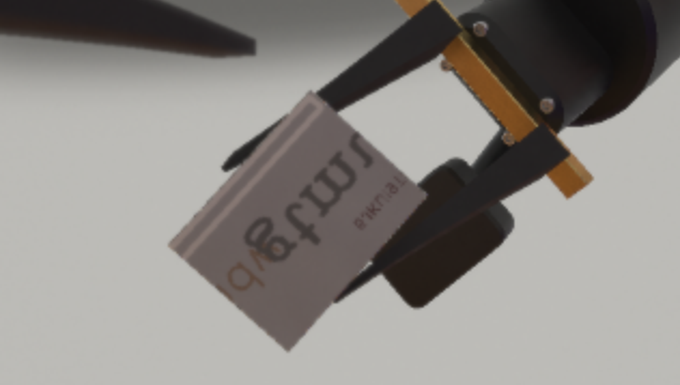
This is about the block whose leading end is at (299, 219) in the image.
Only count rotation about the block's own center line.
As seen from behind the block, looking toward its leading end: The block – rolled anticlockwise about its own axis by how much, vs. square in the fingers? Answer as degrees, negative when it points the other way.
-8
